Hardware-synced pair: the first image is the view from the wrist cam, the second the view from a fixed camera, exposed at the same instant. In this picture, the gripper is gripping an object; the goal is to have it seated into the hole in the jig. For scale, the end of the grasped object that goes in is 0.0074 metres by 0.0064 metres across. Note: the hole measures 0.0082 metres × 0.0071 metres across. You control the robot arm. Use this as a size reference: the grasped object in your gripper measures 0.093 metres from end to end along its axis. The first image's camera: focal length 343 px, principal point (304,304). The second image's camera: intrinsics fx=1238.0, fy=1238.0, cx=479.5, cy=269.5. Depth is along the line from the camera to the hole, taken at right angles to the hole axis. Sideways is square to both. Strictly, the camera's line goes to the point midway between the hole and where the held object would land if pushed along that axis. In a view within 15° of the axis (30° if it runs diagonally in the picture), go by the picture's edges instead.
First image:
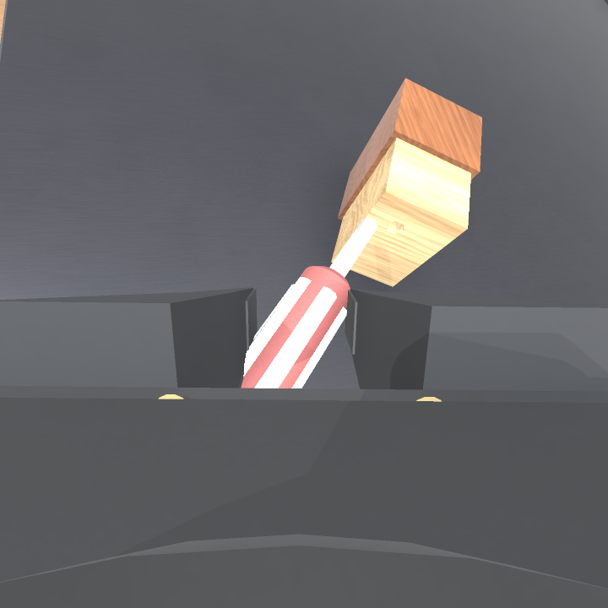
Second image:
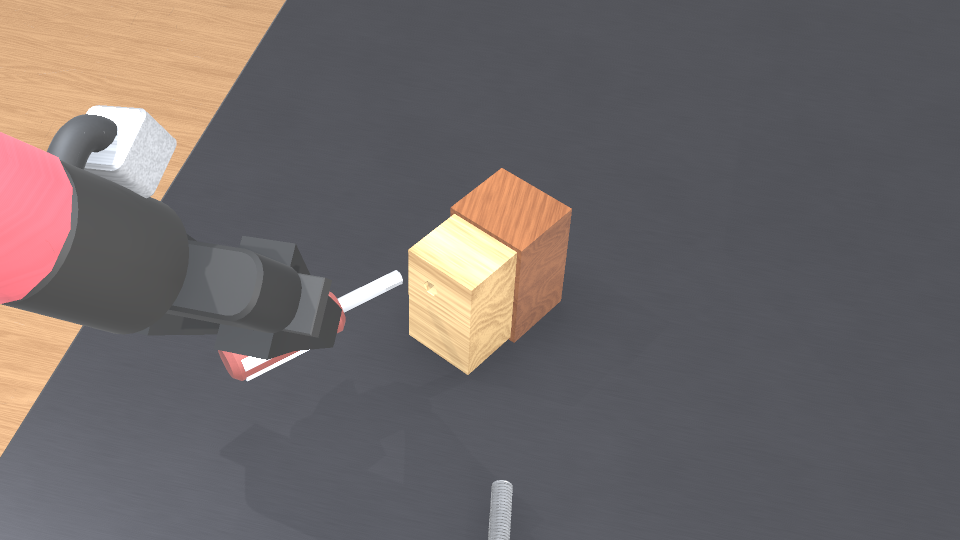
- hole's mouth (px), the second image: (430,288)
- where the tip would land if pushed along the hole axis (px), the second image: (409,268)
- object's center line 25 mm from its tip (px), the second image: (355,298)
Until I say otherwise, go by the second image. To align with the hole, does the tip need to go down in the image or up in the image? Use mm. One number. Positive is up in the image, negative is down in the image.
-14
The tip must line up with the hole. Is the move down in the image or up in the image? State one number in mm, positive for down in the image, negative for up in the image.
14
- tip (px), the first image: (370,222)
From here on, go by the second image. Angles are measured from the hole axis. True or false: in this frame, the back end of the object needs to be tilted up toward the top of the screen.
False
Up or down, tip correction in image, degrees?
Up 12°
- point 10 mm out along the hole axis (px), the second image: (416,299)
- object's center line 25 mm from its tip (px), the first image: (343,263)
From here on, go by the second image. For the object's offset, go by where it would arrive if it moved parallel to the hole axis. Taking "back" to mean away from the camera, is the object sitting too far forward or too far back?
too far back
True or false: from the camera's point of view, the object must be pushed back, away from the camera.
False
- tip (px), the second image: (400,276)
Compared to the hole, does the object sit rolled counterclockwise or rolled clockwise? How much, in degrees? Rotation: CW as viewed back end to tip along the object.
16 deg counterclockwise
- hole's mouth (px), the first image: (395,227)
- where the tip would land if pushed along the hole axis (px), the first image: (373,210)
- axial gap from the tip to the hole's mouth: 7 mm
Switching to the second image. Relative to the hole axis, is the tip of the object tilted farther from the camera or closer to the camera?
closer
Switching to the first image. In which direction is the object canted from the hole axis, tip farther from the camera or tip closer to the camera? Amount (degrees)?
2 deg farther
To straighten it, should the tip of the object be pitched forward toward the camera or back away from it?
The tip should be pitched forward toward the camera.
